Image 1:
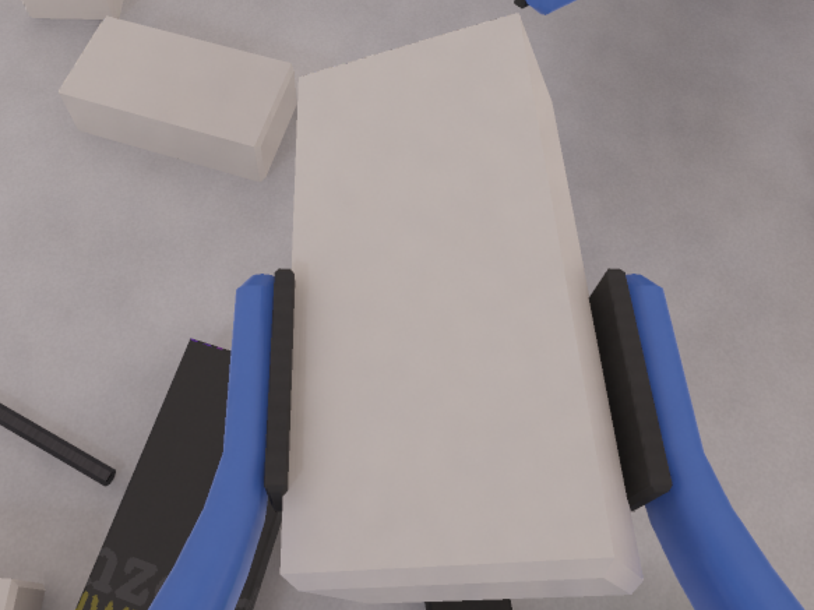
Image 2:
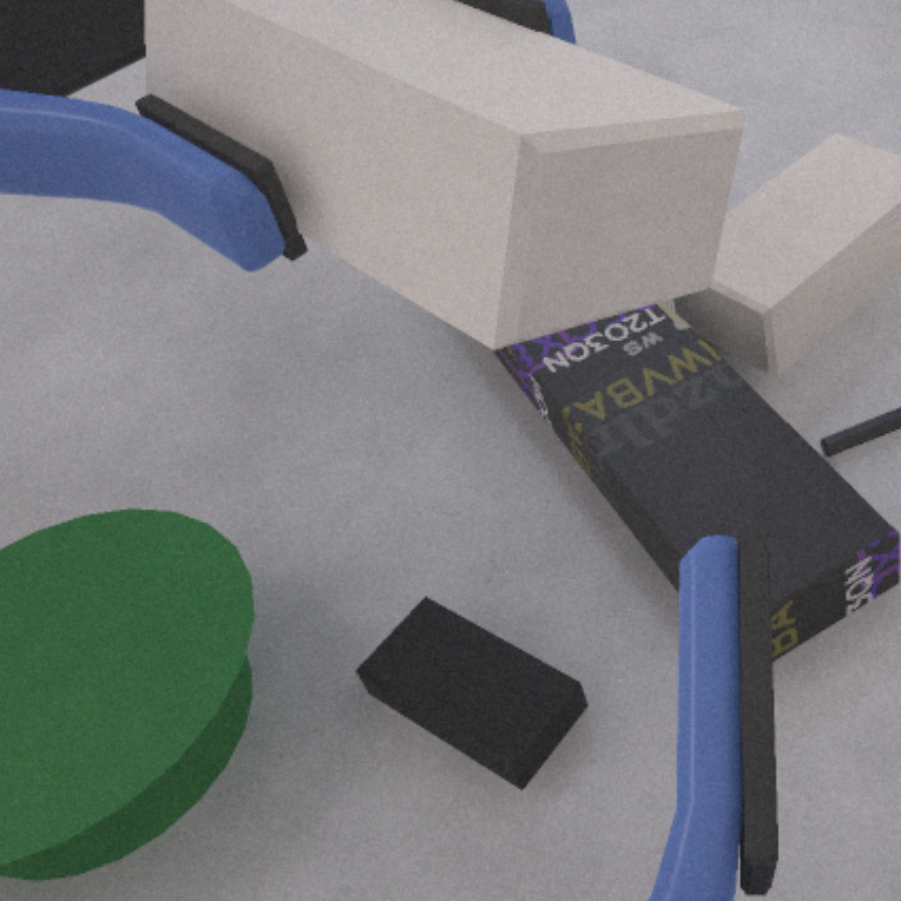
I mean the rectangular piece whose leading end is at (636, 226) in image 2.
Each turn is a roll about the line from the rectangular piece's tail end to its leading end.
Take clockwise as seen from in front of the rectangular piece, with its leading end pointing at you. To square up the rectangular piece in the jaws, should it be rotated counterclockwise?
Yes
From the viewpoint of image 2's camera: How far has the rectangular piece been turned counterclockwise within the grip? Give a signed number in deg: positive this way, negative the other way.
-24
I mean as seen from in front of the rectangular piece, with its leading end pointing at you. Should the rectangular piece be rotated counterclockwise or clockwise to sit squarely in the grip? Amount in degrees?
Counterclockwise, 24°
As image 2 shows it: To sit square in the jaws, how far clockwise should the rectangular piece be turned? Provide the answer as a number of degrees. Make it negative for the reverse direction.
-24
